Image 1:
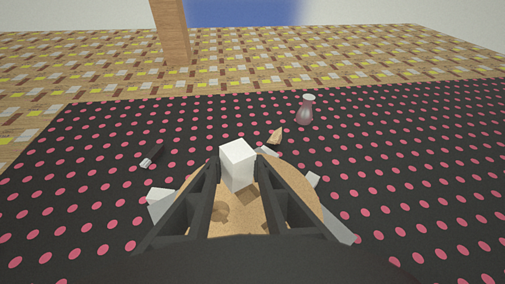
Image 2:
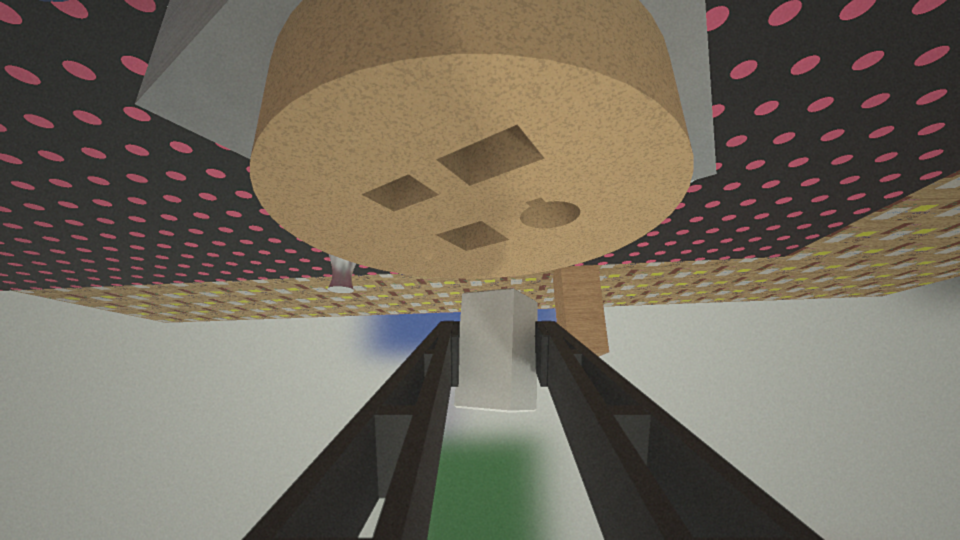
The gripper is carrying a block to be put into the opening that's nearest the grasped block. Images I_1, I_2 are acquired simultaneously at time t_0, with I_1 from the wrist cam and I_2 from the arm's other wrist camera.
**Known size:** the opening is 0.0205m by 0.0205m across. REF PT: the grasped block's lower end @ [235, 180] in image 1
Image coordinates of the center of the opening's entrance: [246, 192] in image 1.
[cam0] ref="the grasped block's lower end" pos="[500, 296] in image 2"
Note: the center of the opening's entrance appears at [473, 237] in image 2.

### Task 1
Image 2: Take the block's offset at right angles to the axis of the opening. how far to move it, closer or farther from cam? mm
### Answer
farther, 2.4 mm
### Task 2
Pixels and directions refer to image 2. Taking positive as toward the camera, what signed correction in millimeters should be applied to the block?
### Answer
-2.4 mm
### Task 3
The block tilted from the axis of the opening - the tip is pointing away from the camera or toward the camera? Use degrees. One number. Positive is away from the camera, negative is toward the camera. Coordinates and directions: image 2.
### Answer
-1
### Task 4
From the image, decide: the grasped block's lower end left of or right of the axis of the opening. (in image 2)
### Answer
Right
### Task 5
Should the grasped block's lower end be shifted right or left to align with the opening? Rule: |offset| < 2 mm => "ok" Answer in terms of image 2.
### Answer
Left
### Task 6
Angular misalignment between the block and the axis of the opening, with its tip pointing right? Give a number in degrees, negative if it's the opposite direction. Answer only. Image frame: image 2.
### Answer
5
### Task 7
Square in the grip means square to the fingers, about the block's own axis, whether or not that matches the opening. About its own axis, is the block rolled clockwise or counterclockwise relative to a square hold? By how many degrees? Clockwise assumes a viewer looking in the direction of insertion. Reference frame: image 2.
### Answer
Counterclockwise, 31°
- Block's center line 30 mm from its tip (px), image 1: [237, 156]
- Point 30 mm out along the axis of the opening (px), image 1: [246, 173]
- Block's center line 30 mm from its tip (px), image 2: [497, 385]
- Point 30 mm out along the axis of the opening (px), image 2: [474, 315]
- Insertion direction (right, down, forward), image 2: [-0.02, -0.95, 0.32]
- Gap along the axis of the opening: 24.1 mm
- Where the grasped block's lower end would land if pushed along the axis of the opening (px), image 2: [498, 233]
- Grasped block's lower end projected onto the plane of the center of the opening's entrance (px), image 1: [237, 195]
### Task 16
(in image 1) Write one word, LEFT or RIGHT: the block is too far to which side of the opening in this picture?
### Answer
LEFT
